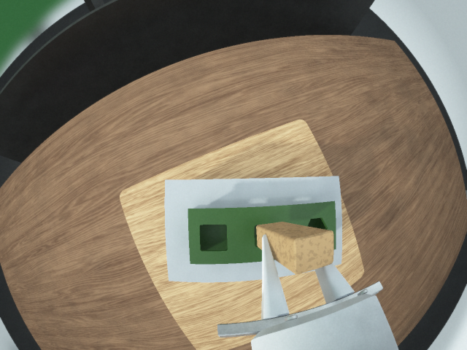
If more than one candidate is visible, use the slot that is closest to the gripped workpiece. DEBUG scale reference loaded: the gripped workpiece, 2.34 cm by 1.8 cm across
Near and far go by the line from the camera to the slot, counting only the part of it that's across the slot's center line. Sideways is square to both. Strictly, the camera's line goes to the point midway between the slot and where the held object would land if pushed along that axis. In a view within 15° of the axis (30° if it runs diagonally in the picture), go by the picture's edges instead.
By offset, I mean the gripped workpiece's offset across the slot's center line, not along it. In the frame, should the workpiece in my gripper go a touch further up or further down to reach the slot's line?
down

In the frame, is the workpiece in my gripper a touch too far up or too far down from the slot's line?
up

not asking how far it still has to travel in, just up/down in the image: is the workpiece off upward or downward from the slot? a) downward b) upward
b

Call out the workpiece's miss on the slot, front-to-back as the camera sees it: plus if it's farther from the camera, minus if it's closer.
-4.1 mm

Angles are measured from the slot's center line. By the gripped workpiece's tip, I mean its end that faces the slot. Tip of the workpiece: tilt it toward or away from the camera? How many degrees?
Away, 5.4°
